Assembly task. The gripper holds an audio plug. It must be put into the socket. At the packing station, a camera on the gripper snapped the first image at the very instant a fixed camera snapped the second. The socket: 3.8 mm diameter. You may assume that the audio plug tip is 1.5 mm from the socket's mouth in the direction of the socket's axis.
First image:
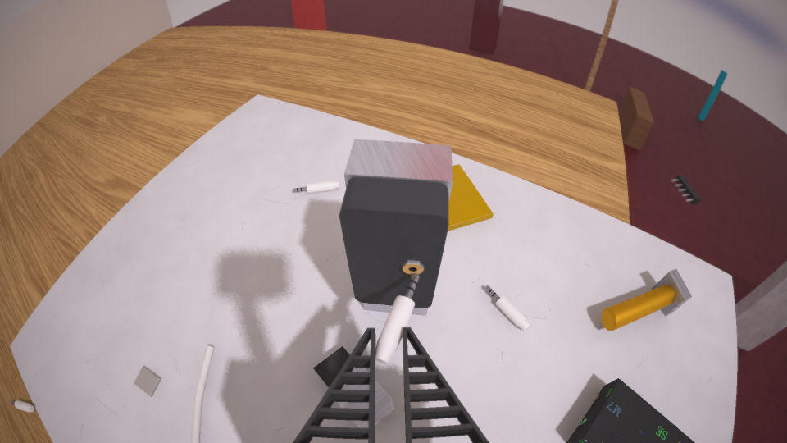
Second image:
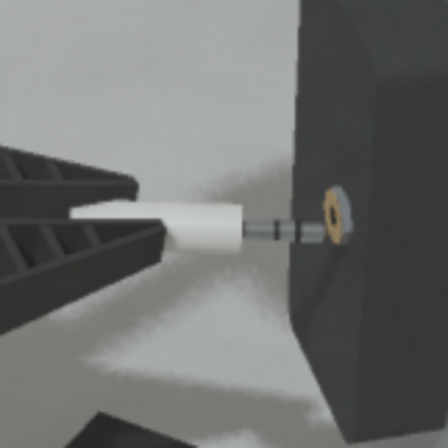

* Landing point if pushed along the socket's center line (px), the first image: [416, 271]
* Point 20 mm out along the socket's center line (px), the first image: [409, 310]
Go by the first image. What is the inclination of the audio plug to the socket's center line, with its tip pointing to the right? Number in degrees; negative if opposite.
15
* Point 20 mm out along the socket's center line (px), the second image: [215, 231]
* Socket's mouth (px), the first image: [412, 269]
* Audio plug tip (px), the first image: [416, 274]
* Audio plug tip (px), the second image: [326, 231]
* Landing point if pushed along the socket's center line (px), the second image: [335, 230]
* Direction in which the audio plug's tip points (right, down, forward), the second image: [1.00, 0.03, 0.02]
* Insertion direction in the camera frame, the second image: [0.97, -0.13, 0.23]
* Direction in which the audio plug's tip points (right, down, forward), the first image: [0.35, -0.72, 0.60]
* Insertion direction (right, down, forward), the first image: [0.10, -0.77, 0.63]
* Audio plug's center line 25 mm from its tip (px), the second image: [174, 227]
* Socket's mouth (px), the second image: [333, 216]
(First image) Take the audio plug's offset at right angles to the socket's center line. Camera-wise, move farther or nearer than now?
Nearer
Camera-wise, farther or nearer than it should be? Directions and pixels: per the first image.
Farther
